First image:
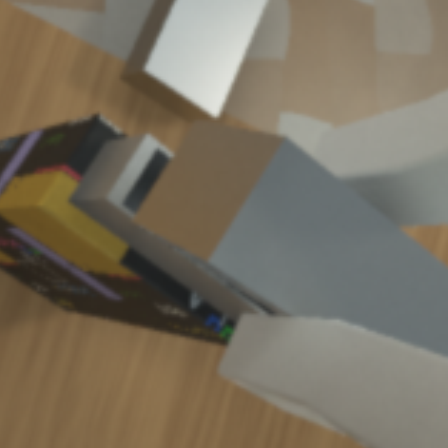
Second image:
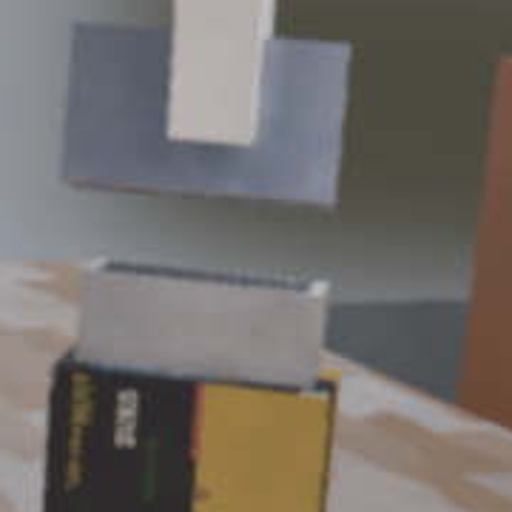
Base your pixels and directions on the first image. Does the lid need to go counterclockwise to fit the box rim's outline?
No
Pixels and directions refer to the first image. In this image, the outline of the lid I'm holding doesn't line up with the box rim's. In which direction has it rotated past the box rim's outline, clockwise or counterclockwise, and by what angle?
Counterclockwise, 4.1°.
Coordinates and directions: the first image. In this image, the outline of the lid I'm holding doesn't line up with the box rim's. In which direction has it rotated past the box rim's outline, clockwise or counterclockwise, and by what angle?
Counterclockwise, 4.1°.
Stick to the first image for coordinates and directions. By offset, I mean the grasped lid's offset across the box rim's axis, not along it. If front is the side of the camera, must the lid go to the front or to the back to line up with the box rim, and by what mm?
To the front, 1.9 mm.
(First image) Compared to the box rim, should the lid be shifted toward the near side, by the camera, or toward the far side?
Toward the near side, 1.9 mm.
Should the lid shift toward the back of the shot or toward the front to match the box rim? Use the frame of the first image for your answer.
Toward the front
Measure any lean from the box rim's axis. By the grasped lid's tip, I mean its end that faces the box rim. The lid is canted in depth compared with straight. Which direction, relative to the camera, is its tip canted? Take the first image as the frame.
Away from the camera
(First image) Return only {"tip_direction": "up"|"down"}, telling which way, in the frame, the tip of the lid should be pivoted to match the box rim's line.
{"tip_direction": "down"}
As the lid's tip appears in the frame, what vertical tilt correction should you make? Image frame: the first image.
Tip tilted down
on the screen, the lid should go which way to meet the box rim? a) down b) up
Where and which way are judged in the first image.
b
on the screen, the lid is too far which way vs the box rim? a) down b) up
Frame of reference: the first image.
a
